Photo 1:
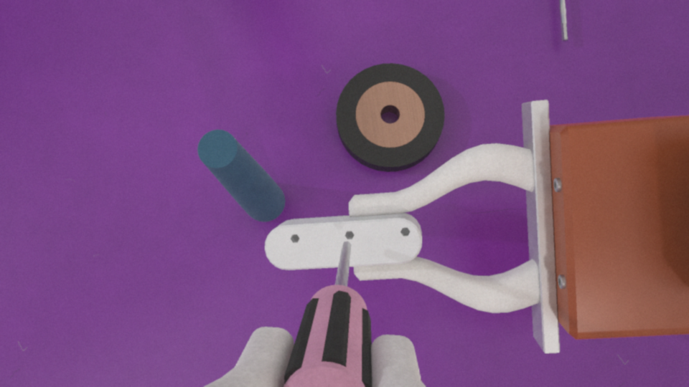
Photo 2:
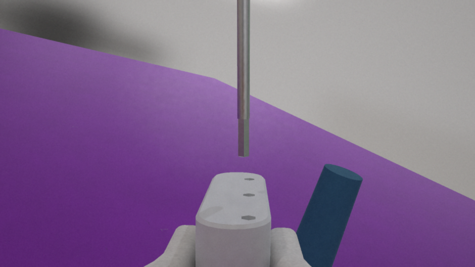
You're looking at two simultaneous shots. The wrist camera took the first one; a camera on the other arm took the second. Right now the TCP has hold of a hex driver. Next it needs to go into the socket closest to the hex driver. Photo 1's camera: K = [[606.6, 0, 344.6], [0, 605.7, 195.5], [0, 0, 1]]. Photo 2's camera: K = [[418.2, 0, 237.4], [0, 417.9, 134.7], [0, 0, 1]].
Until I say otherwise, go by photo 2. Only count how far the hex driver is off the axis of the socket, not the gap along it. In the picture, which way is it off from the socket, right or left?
left
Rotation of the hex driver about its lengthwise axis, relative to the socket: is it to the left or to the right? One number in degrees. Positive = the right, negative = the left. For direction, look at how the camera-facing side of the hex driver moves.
+5.3
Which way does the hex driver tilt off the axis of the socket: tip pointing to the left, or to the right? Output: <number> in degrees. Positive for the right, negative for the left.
+1.0
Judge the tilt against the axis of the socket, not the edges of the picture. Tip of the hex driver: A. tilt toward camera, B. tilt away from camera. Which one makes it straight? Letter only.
A
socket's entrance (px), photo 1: (349, 235)
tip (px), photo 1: (346, 245)
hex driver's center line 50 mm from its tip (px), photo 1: (341, 283)
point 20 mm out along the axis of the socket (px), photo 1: (343, 245)
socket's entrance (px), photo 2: (249, 195)
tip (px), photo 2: (243, 156)
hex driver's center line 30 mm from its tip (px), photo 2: (243, 39)
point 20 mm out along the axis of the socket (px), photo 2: (250, 119)
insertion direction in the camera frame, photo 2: [-0.02, 0.99, 0.10]
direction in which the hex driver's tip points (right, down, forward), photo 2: [0.00, 0.98, 0.18]
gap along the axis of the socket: 10.4 mm
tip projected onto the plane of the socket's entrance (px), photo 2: (242, 194)
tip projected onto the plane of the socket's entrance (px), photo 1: (349, 239)
